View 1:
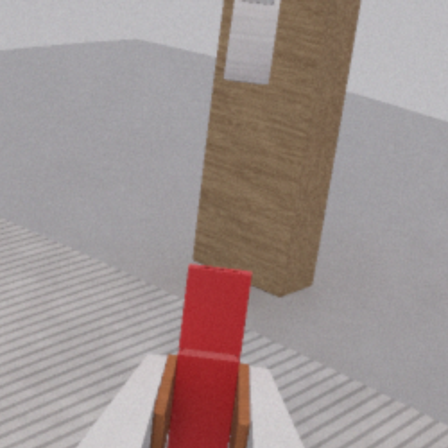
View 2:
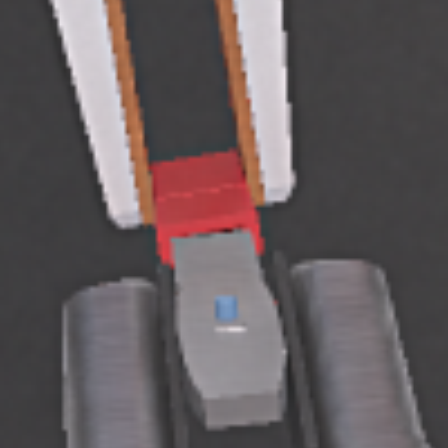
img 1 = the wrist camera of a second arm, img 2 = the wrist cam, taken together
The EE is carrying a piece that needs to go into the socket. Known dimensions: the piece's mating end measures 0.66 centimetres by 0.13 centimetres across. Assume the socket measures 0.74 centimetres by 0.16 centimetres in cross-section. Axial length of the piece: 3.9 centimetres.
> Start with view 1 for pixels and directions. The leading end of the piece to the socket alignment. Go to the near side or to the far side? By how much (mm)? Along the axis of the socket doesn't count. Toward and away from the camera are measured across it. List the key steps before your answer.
View 1: leading end at [246, 82], socket at [220, 269]
View 2: leading end at [211, 241], socket at [209, 239]
Let g be the gap along the axis, d the offset away from view 1's camera, and s the offset to the right in view 1
s ≈ 0.1 mm
In view 1 it looks 28.5 mm out along the axis: 0.99 g + 0.15 d = 28.5
In view 2 it looks 0.2 mm out along the axis: 0.23 g + 0.97 d - 0.03 s = 0.2
Solving: g = 29.8 mm, d = -6.9 mm
So: 6.9 mm to the far side
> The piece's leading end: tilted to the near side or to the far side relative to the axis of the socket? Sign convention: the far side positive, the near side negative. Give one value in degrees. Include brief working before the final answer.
If it were straight, the piece would be seen about 93° from end-on
It's seen about 96° from end-on
Its rear end leans 96 - 93 = 3° to the far side, so its leading end points to the near side
So: -3
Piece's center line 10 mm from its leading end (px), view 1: [255, 17]
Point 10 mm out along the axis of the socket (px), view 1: [228, 207]
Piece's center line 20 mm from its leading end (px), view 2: [225, 315]
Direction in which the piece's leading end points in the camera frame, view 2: [-0.08, -0.22, 0.97]
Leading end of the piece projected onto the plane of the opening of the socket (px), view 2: [197, 173]
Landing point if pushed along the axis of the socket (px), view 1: [220, 276]
